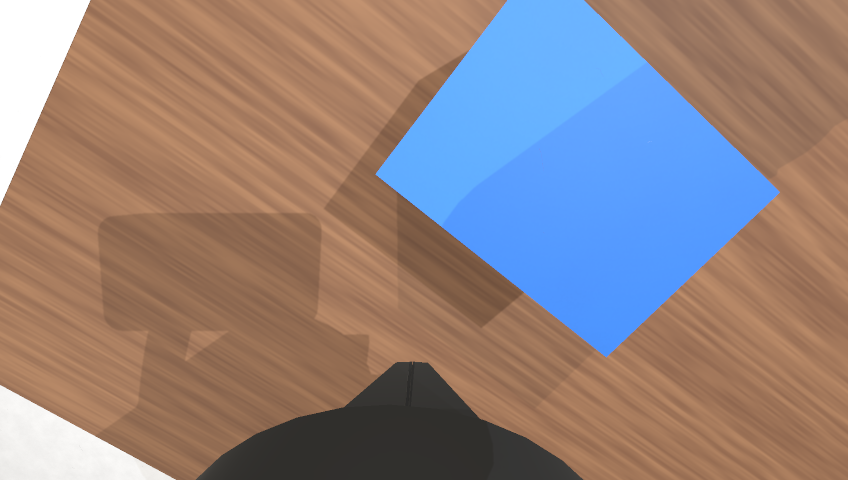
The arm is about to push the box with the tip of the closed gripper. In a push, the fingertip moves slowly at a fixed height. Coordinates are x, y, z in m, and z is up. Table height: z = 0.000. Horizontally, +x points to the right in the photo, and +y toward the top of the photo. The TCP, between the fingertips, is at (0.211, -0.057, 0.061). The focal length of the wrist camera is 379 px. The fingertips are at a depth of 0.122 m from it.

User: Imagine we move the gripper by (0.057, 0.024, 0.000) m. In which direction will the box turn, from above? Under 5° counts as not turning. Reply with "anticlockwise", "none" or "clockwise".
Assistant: anticlockwise
